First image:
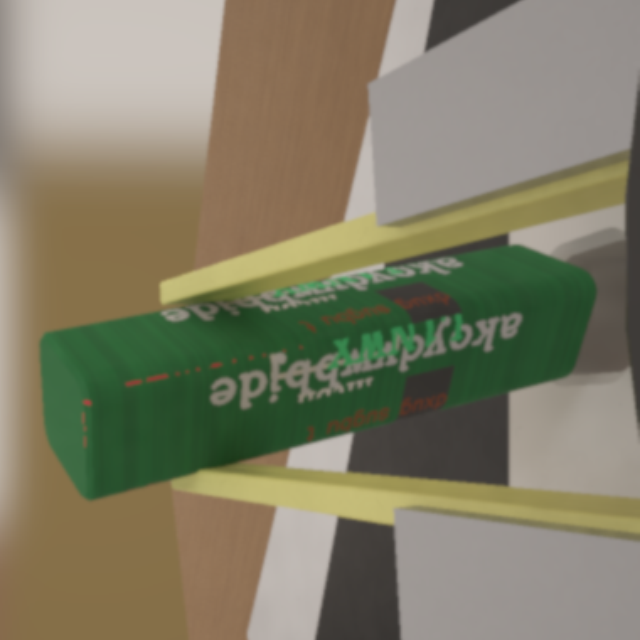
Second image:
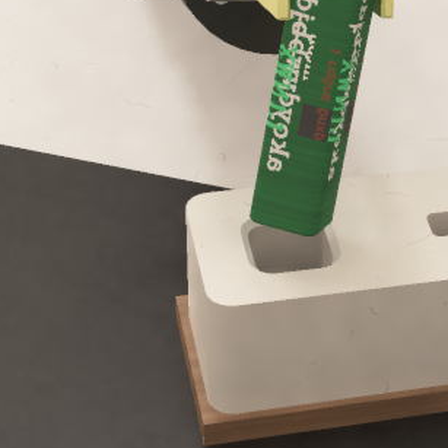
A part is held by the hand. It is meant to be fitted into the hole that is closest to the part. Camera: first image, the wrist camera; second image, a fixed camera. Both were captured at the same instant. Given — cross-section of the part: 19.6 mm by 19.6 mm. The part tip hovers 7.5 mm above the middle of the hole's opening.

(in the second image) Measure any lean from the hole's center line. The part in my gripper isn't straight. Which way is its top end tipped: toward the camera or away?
Away from the camera.

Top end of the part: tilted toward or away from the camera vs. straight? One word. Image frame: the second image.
away

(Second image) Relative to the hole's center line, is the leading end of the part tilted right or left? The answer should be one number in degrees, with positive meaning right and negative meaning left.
-9

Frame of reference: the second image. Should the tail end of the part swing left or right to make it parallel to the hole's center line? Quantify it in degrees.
9 deg left

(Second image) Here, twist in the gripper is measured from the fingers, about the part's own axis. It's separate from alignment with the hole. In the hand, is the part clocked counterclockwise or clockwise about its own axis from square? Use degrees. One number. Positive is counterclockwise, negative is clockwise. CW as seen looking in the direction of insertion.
-29

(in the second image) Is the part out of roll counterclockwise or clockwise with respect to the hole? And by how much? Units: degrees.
31 deg clockwise

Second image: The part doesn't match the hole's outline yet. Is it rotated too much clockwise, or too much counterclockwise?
It's rotated too much clockwise.
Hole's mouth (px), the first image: (583, 310)
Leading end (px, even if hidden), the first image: (539, 310)
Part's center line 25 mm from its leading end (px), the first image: (421, 336)
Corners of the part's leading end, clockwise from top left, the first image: (509, 242), (601, 278), (569, 380), (487, 336)
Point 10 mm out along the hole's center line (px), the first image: (525, 309)
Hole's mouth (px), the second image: (290, 241)
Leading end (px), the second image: (290, 220)
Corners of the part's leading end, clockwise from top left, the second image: (248, 221), (270, 203), (332, 220), (312, 238)
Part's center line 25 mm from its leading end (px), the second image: (307, 134)
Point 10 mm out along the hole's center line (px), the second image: (290, 213)
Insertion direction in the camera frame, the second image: [-0.08, 0.81, 0.59]
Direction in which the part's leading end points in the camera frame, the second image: [-0.21, 0.94, 0.27]
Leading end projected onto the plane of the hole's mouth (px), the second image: (290, 242)
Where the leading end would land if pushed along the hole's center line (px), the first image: (582, 310)

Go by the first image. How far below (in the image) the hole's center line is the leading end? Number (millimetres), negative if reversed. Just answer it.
0.0
